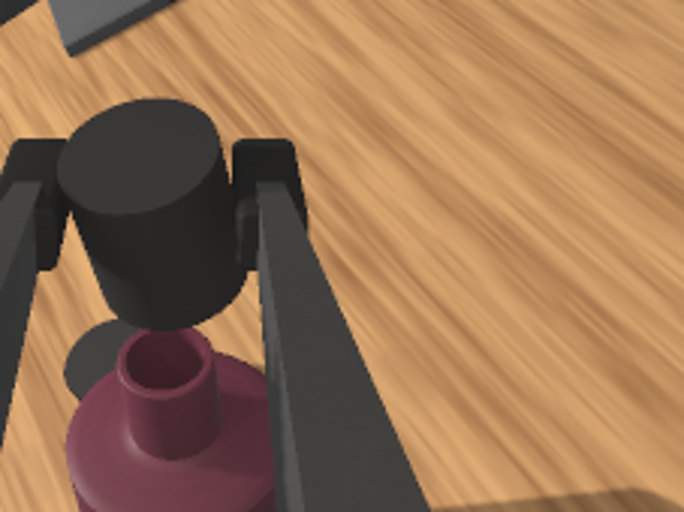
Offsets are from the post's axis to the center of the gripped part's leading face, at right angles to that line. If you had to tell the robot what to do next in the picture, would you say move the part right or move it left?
I'd say move it left.

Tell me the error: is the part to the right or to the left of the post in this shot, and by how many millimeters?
To the right, 3.2 millimeters

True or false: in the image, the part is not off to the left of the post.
True

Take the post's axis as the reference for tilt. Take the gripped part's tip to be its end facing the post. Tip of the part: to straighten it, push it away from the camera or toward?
Toward

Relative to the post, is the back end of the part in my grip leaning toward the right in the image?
No

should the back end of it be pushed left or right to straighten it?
right

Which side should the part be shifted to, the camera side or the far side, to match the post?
The far side, 4.8 mm.

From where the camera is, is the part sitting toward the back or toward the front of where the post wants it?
front
